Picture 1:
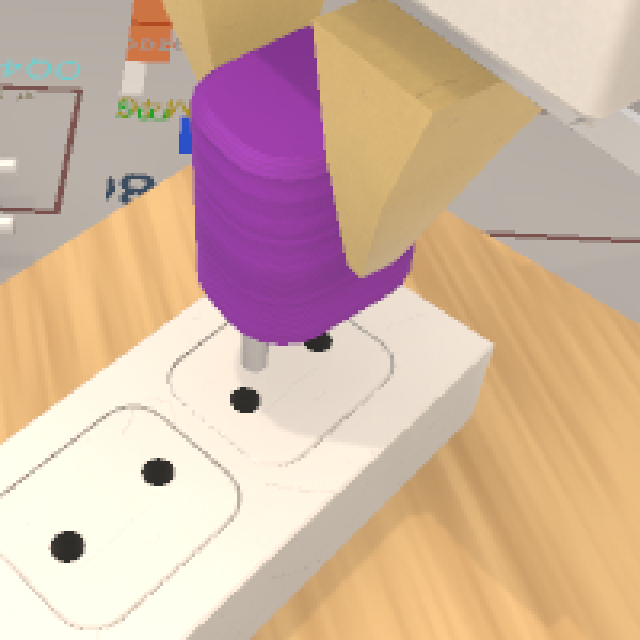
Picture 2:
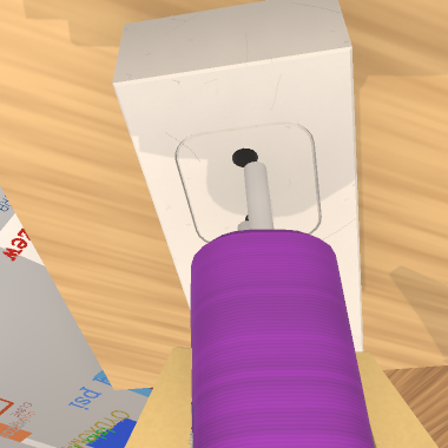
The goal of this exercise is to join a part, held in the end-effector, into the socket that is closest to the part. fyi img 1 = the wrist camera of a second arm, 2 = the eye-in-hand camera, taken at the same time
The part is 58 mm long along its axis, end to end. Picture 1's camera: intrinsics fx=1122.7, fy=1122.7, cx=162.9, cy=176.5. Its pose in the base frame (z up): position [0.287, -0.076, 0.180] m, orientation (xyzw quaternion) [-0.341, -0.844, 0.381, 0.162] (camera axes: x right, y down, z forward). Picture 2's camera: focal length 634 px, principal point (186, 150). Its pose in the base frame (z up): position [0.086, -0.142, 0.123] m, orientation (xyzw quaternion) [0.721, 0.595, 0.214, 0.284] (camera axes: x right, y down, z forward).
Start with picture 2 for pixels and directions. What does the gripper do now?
Tilt the part's back end 6.0° toward the viewer, pivoting on its leading end. Roll it 11.9° anticlockwise, as seen from its back end. Shift the part 4 mm away from the viewer. Then push it straight in.
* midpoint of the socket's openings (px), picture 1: (282, 369)
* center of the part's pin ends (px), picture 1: (299, 337)
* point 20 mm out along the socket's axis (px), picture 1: (292, 291)
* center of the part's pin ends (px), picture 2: (250, 197)
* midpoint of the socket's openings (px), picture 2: (251, 190)
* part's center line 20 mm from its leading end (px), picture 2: (259, 283)
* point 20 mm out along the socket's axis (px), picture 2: (256, 264)
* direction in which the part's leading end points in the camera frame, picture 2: [-0.01, -0.74, 0.68]
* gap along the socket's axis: 6 mm
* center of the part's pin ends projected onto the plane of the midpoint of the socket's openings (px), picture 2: (249, 178)
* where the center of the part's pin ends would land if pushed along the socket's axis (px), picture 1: (296, 358)
